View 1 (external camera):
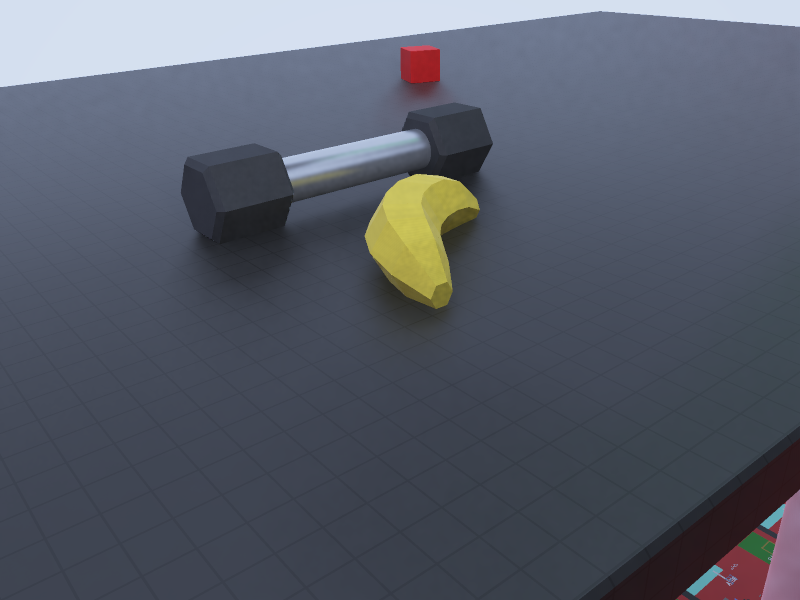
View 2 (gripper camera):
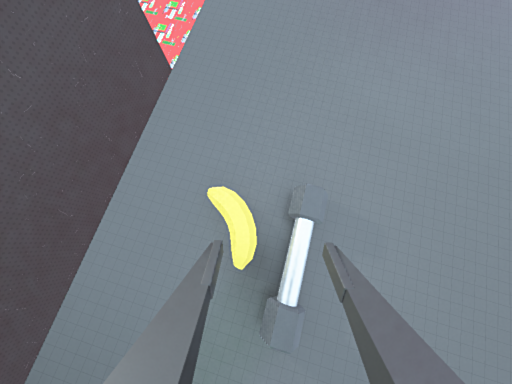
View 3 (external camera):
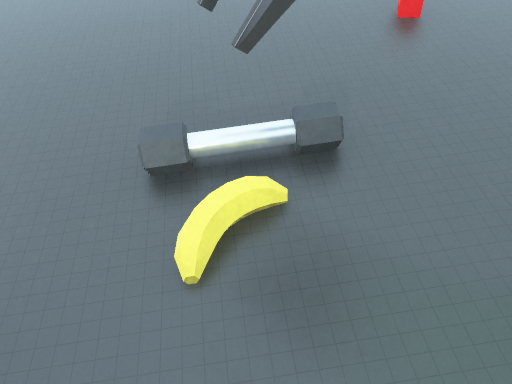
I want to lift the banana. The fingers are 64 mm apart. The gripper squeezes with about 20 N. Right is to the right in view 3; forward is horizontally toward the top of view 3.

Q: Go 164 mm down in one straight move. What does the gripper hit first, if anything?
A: The dumbbell
